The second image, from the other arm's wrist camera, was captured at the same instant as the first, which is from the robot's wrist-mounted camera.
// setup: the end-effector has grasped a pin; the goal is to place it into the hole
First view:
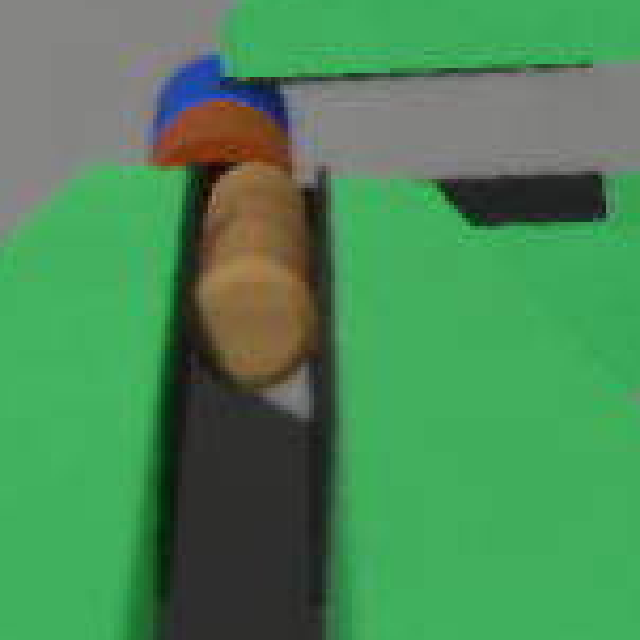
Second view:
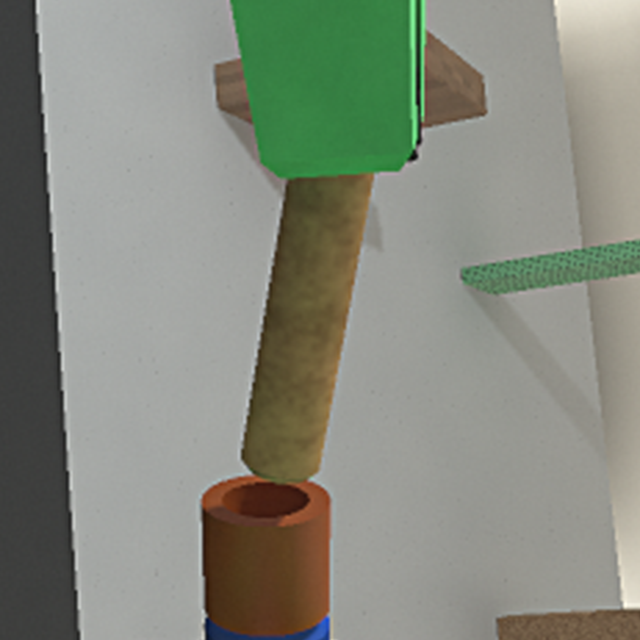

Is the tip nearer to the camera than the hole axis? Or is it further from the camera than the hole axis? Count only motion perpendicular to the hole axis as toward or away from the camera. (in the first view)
Nearer
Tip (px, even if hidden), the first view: x=256, y=210
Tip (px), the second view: x=278, y=471

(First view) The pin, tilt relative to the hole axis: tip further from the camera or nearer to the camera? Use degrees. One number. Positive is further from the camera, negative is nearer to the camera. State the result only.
10

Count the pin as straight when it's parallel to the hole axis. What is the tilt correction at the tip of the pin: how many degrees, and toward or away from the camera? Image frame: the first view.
10° toward the camera
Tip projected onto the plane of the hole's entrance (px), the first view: x=255, y=194
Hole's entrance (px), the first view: x=220, y=212
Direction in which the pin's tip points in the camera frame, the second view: [-0.15, 0.94, 0.32]
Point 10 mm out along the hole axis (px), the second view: x=264, y=379
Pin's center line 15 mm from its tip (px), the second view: x=311, y=283
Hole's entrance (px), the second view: x=265, y=499
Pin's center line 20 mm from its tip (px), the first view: x=254, y=259
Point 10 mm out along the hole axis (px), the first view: x=219, y=262
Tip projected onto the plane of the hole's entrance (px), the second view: x=278, y=512

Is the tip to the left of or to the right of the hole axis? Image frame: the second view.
Right

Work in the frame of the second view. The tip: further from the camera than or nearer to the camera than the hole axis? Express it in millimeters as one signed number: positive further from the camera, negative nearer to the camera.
-2.4

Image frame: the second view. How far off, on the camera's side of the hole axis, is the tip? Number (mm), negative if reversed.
2.4
